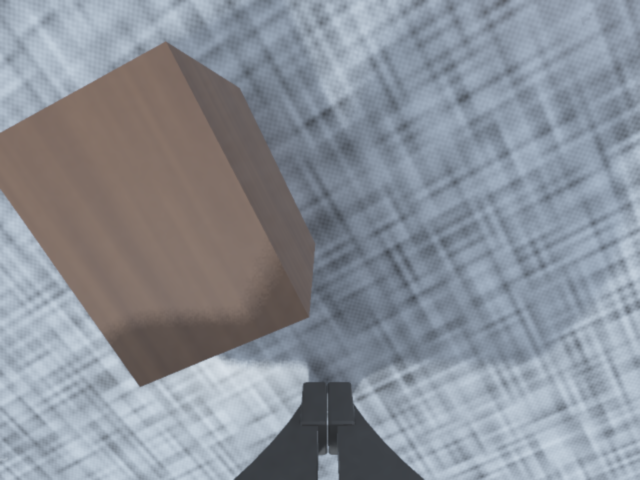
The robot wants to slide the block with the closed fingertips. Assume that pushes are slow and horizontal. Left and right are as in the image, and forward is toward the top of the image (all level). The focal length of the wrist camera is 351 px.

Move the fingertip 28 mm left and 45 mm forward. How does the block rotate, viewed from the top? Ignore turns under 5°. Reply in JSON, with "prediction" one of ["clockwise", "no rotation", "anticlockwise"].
{"prediction": "clockwise"}

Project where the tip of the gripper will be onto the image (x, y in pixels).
[222, 255]

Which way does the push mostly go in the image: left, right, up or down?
up

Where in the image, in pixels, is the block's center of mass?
[198, 211]

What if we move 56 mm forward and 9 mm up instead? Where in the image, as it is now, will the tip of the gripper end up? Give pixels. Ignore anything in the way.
[328, 221]
